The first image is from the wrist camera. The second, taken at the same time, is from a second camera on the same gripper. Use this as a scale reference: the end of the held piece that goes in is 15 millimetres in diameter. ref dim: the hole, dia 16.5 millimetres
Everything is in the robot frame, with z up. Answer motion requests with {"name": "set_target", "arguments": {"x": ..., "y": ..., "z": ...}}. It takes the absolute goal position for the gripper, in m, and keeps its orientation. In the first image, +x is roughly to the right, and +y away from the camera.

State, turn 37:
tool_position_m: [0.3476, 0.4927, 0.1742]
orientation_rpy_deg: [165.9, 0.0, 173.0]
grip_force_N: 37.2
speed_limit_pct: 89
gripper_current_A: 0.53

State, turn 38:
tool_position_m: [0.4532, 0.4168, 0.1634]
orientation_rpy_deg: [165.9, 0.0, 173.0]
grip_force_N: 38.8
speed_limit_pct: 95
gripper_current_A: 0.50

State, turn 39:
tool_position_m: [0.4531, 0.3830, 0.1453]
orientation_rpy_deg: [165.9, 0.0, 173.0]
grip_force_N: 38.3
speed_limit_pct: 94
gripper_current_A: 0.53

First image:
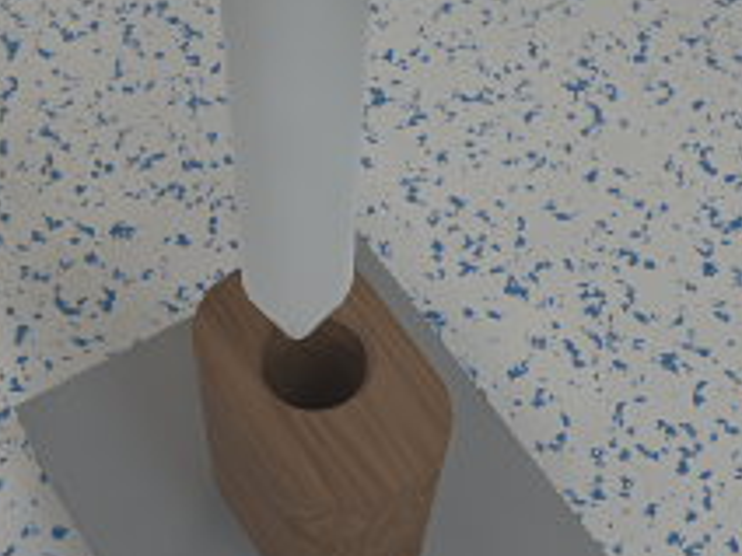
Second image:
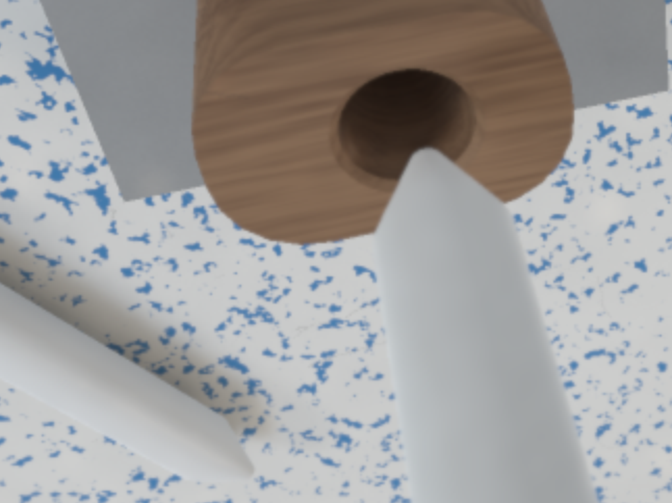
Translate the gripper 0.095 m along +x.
{"name": "set_target", "arguments": {"x": 0.5481, "y": 0.3830, "z": 0.1453}}
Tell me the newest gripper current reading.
0.53 A
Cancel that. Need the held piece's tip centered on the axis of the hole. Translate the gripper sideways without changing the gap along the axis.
{"name": "set_target", "arguments": {"x": 0.4556, "y": 0.3826, "z": 0.1453}}
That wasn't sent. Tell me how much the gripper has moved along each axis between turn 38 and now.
[-0.0001, -0.0338, -0.0181]
